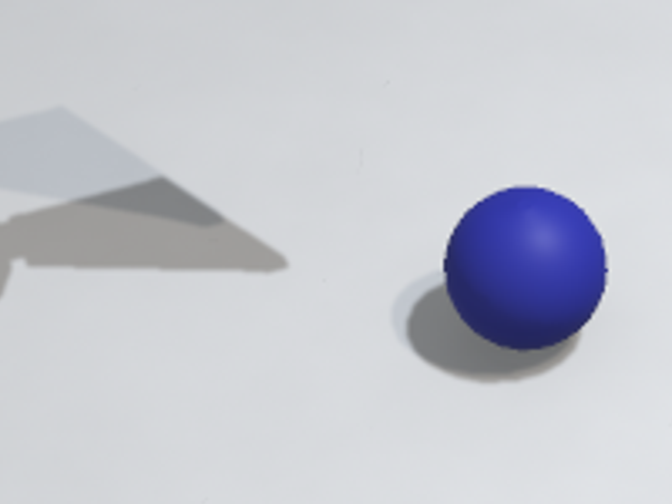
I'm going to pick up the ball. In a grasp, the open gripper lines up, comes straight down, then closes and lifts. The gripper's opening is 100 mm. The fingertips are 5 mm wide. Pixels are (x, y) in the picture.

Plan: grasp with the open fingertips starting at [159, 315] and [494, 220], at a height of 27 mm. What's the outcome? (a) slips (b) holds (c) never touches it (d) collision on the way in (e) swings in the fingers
d
